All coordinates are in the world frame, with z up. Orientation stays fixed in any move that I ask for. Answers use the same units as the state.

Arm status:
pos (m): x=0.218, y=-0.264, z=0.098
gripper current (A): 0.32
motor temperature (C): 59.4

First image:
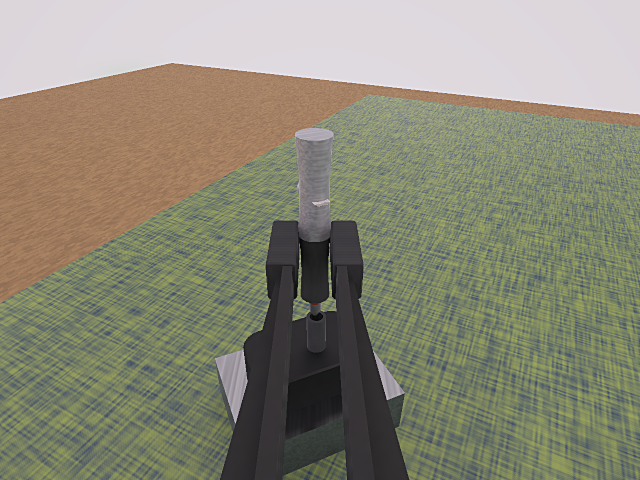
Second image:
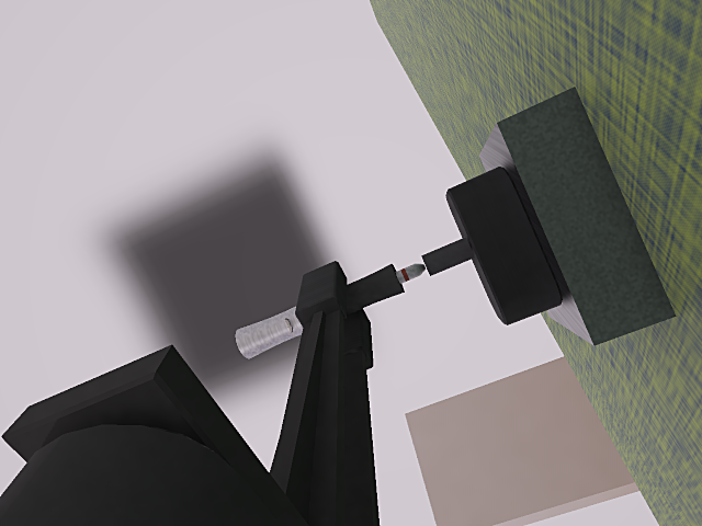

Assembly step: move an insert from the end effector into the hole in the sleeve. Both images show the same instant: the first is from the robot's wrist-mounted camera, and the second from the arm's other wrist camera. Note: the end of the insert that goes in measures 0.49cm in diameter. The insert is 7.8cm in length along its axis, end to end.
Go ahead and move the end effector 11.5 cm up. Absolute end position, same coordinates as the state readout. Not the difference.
x=0.218, y=-0.264, z=0.213

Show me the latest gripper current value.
0.32 A
